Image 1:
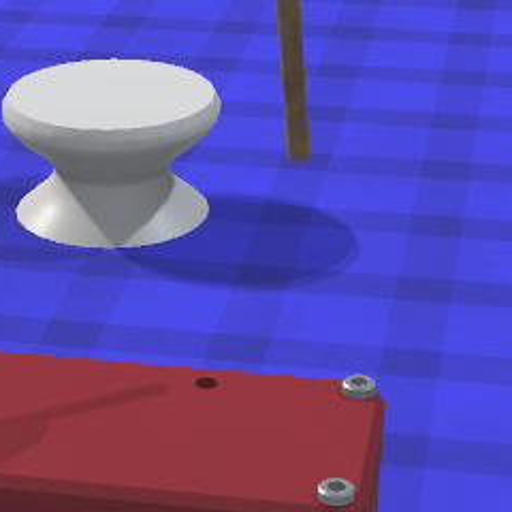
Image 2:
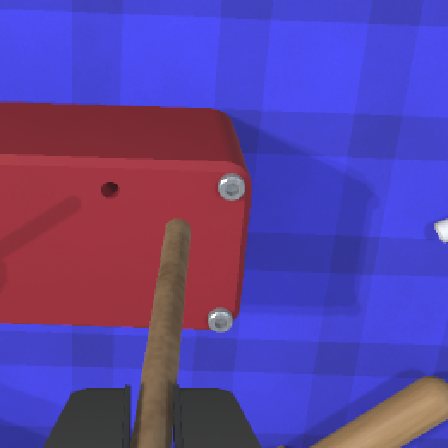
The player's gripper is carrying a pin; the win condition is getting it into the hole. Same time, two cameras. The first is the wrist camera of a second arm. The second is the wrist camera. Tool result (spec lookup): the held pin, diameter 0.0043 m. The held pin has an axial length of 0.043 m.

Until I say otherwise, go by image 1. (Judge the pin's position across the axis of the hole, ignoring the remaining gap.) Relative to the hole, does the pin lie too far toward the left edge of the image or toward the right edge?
It lies too far toward the right edge.
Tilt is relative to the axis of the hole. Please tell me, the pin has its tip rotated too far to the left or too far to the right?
Too far to the right.
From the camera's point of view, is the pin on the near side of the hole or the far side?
The far side.
